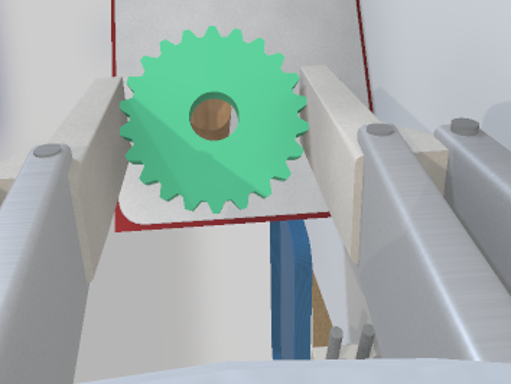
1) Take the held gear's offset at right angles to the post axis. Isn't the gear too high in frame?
No

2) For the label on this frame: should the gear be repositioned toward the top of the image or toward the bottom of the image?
Top

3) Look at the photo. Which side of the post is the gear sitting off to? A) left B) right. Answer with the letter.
B
